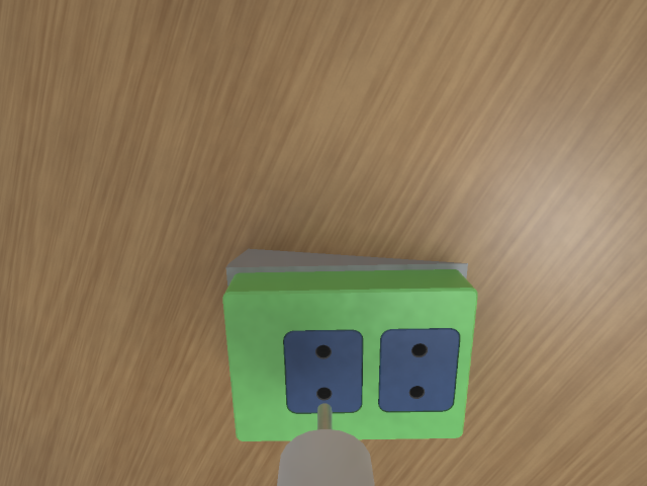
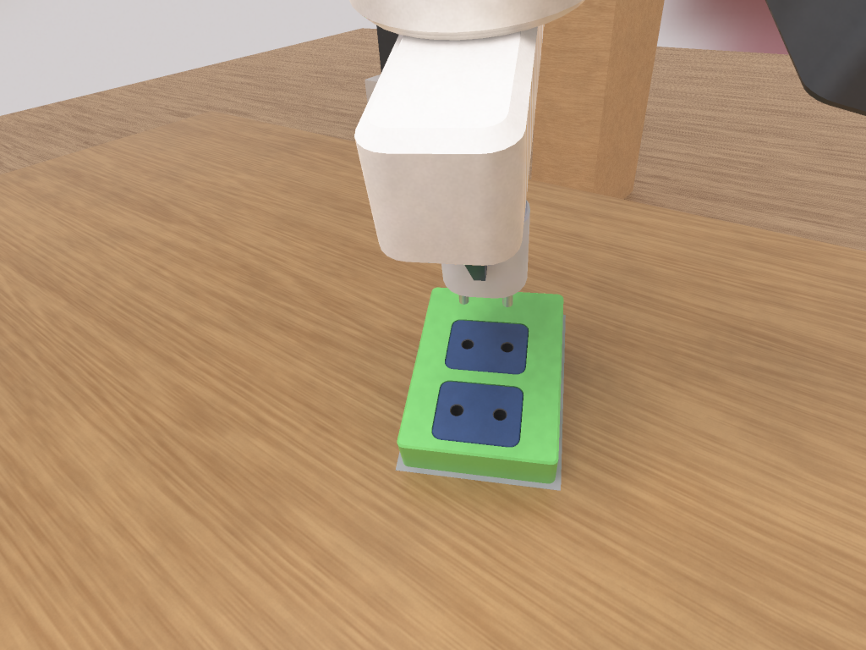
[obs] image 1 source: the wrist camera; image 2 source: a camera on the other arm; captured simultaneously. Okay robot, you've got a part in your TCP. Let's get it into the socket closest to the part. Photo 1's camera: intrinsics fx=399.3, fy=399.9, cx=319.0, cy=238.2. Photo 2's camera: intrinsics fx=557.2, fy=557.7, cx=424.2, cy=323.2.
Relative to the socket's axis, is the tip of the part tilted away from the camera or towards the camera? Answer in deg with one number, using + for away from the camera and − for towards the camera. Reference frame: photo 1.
0

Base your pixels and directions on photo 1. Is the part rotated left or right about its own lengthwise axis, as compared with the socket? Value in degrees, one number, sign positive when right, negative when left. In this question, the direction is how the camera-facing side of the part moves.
0

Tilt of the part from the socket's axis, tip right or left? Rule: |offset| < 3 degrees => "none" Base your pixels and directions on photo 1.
none
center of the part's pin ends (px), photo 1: (325, 433)
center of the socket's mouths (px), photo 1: (323, 373)
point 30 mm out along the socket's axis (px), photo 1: (324, 431)
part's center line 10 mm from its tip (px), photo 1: (325, 459)
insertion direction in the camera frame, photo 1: [0.00, -0.29, 0.96]
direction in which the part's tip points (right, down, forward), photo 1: [0.00, -0.29, 0.96]
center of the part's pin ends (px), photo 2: (485, 302)
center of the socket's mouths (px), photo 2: (487, 345)
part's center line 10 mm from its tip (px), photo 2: (485, 287)
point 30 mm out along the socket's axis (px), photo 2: (485, 304)
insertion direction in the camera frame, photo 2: [0.11, 0.64, 0.76]
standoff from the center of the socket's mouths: 3.08 cm
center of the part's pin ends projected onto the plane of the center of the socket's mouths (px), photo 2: (487, 345)
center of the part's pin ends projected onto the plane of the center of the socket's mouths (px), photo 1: (323, 373)
